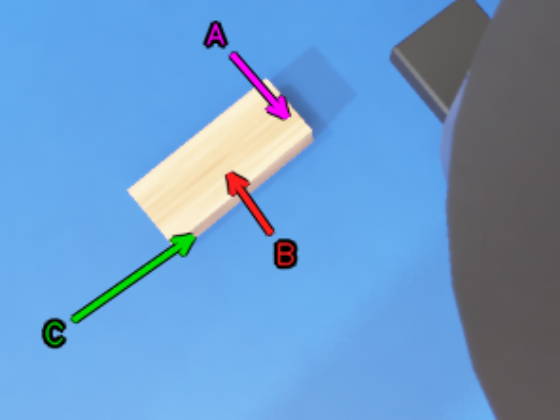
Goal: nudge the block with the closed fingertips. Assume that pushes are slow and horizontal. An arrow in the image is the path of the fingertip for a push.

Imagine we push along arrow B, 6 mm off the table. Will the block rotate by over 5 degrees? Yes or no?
No
